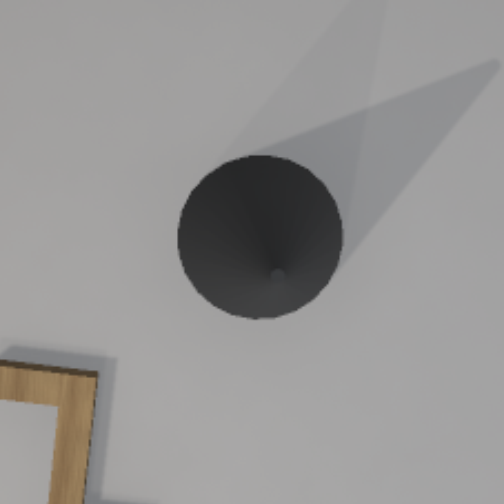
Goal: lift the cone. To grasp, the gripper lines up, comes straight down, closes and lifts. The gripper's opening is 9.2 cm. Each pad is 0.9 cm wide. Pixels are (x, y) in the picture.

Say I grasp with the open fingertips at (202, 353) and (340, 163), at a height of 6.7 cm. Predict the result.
It's held firmly, and lifts cleanly.
